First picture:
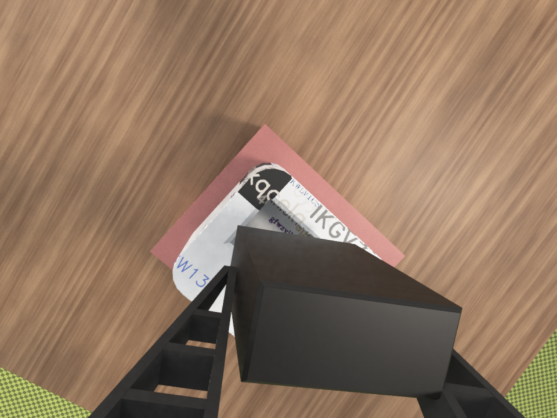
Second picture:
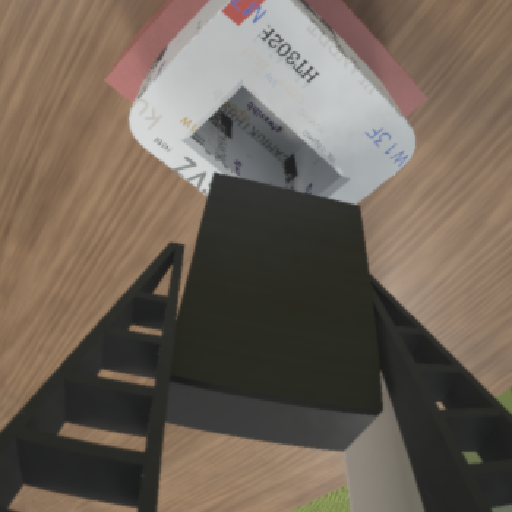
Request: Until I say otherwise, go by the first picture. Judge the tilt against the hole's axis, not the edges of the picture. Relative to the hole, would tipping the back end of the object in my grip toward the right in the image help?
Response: No
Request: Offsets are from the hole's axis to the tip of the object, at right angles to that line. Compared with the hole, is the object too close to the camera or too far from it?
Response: Too close
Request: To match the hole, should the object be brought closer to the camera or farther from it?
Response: Farther
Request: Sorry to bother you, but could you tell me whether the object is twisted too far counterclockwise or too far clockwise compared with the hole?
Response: Counterclockwise
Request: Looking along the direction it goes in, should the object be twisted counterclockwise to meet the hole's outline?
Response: No.
